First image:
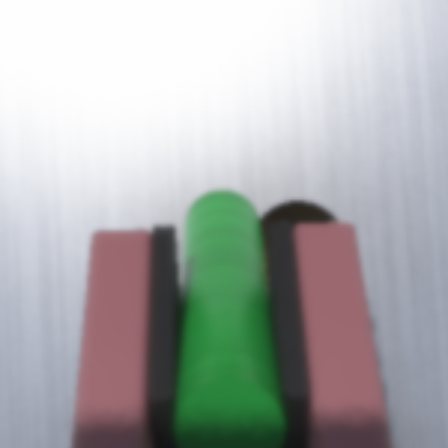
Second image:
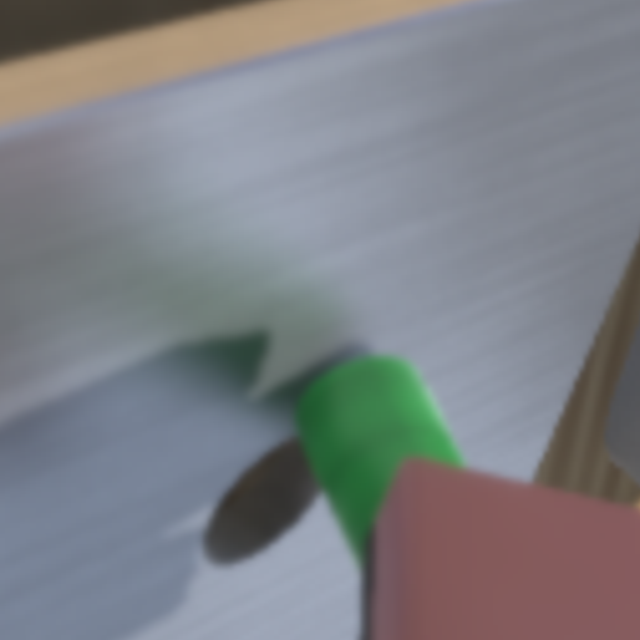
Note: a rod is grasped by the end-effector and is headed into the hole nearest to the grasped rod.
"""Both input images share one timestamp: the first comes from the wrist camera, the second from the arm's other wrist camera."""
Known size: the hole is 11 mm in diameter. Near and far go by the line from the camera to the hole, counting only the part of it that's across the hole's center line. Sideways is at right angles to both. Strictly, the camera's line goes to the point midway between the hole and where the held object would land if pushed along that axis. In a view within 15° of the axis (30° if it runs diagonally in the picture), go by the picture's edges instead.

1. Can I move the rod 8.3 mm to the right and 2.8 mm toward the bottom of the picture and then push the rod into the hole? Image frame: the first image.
No. Swing the rod's rear end 22.2° toward the top of the picture, pivoting on its tip. Then make that move, and slide it straight in.
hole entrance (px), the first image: (298, 250)
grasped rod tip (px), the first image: (222, 225)
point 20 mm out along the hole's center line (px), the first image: (308, 259)
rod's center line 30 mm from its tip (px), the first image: (227, 369)
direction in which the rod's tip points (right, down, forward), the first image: [0.02, -0.23, 0.97]
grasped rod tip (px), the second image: (359, 404)
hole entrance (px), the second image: (271, 498)
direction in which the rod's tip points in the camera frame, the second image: [-0.36, -0.63, 0.69]
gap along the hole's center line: 1.7 mm
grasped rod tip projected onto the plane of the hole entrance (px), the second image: (341, 387)
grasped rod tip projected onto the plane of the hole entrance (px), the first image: (222, 224)
